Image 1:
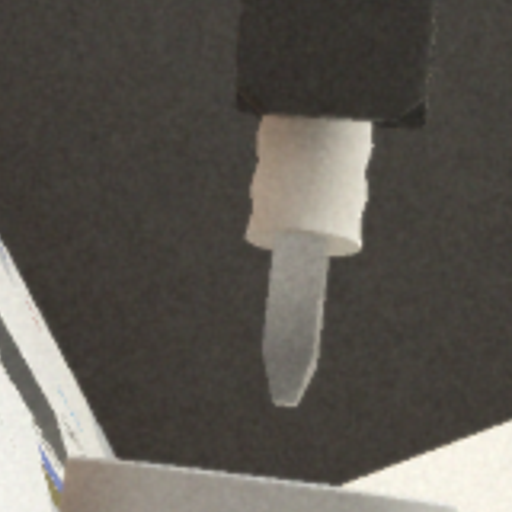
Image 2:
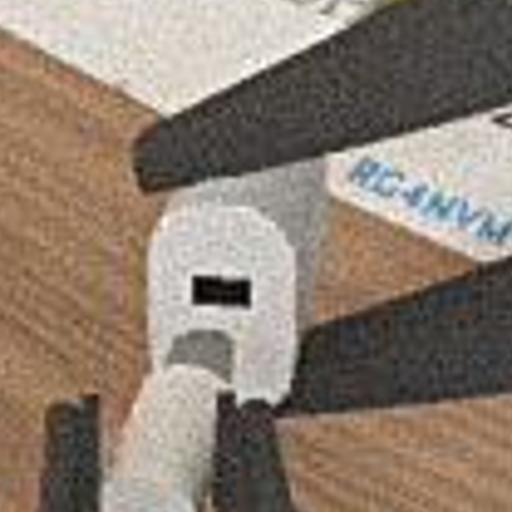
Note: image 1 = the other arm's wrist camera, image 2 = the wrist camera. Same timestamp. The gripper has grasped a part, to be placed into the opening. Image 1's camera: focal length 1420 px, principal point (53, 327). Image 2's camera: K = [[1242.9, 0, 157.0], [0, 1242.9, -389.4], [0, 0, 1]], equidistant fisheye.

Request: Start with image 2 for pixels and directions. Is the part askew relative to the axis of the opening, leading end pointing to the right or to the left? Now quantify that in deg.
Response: 0°

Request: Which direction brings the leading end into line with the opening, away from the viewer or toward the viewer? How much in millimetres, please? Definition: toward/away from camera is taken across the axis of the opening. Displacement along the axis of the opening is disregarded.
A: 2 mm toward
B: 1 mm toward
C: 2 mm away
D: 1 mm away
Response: A

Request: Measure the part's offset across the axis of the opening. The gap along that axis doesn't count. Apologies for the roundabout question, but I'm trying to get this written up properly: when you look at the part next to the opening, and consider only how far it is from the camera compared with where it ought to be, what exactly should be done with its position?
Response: Move it closer to the camera
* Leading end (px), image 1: (284, 403)
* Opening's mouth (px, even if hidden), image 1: (304, 487)
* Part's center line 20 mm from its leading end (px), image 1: (310, 176)
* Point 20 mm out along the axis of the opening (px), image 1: (329, 254)
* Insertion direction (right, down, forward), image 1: [-0.13, 0.98, -0.13]
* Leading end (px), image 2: (211, 335)
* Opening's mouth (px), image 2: (221, 292)
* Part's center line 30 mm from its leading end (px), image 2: (155, 486)
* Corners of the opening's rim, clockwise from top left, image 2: (193, 274), (251, 279), (250, 309), (193, 304)
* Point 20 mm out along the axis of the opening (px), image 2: (189, 379)
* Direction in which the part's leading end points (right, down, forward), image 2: [0.22, 0.00, 0.98]
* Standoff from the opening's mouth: 7 mm
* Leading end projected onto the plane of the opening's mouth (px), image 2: (221, 307)
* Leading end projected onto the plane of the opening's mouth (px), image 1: (275, 483)
